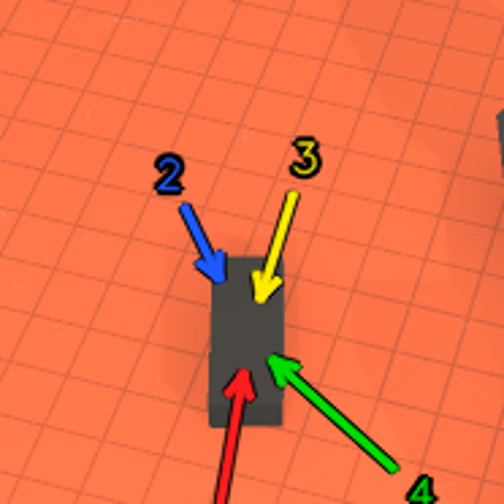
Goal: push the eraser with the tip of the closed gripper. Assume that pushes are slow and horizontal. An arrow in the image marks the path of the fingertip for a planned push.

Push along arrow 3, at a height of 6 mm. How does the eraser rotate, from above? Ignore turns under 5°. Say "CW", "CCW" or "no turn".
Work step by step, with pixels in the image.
The push goes from (293, 194) to (260, 297).
In the image, it goes mostly down.
The center of mass is at (247, 340).
The push's line passes through the center of mass.
Pushing down, through the center of mass, slides it with almost no turn.
Answer: no turn
